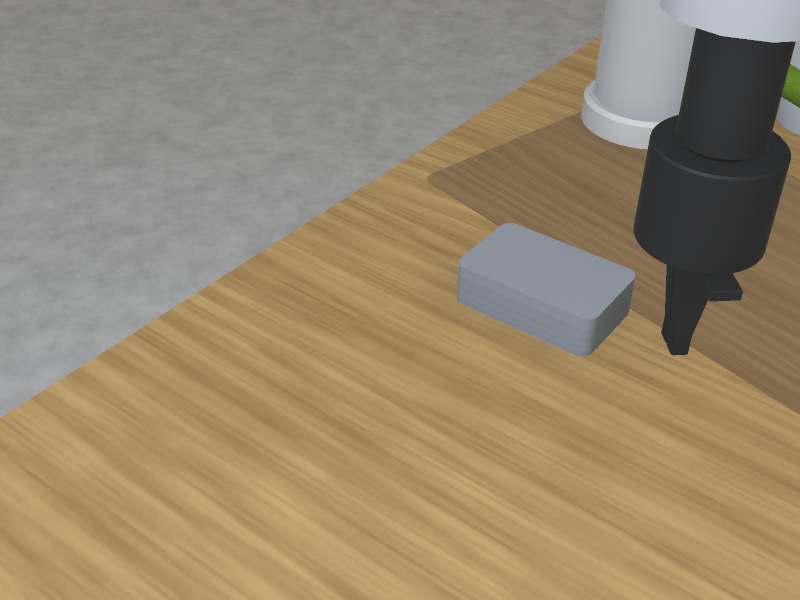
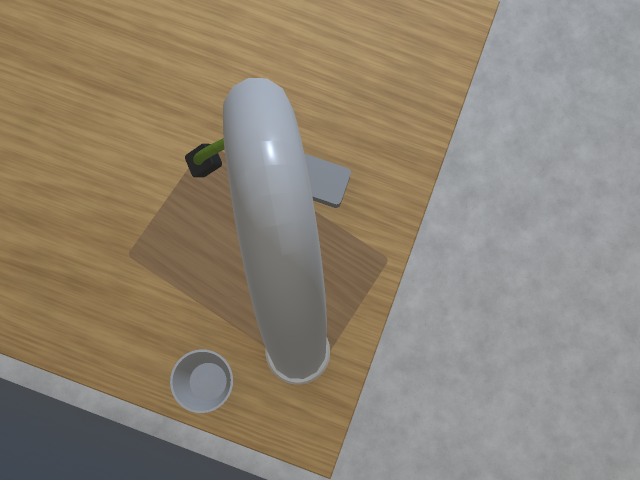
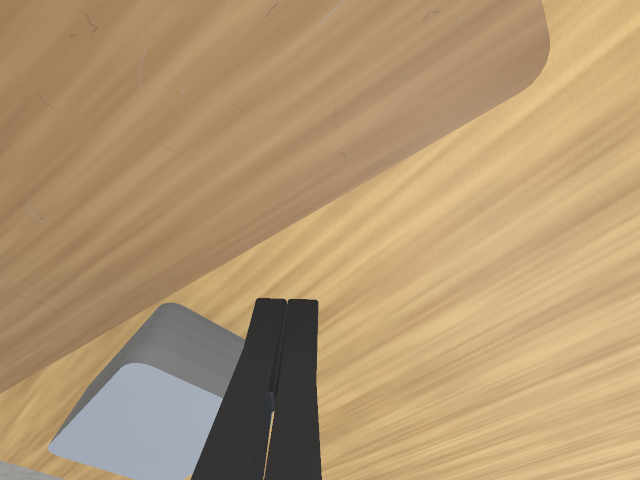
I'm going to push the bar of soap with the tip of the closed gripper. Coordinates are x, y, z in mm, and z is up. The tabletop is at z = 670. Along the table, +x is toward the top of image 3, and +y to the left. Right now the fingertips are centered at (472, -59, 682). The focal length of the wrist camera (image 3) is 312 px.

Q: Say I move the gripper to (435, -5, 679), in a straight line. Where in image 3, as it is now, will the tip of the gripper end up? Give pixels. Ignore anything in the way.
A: (157, 367)

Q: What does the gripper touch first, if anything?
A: The bar of soap
